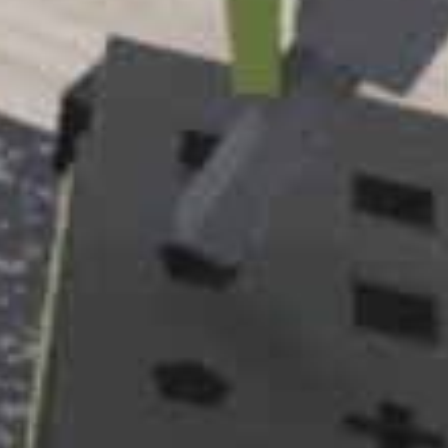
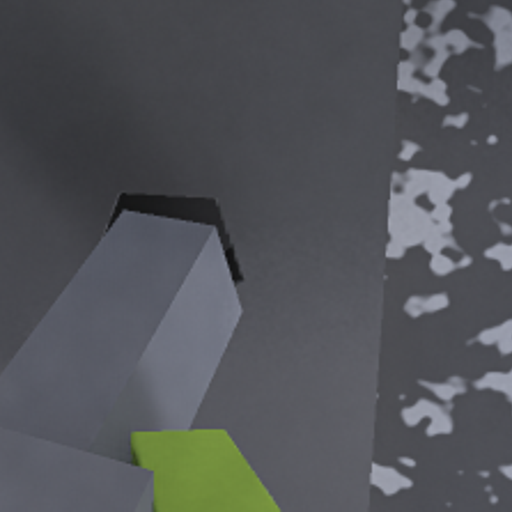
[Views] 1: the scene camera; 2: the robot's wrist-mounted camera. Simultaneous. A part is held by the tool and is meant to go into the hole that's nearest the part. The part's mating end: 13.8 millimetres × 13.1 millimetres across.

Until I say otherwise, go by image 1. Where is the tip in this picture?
(208, 238)
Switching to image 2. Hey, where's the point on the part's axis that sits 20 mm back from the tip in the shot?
(106, 376)
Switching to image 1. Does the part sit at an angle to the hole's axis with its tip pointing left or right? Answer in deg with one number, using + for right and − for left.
-16
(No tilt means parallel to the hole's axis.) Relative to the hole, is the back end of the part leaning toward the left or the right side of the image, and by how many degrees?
Toward the right side, 16 degrees
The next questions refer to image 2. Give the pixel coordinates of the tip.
(168, 273)
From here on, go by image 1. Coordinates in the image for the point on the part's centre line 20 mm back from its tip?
(270, 150)
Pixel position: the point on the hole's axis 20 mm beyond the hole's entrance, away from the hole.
(230, 164)
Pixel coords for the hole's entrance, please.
(199, 265)
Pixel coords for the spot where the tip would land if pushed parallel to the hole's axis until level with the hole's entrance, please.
(199, 268)
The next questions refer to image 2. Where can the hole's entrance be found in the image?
(166, 252)
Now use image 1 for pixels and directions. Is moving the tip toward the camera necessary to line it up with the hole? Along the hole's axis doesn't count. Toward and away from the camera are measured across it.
No
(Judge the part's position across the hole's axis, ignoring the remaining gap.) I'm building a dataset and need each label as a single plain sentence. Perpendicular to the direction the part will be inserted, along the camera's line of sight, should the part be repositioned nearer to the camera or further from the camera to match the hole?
It should be repositioned further from the camera.
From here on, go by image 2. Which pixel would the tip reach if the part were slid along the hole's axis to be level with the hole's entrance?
(166, 244)
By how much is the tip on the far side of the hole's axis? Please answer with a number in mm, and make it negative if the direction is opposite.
-1
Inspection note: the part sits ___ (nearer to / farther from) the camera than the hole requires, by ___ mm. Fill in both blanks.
Nearer to, 1 mm
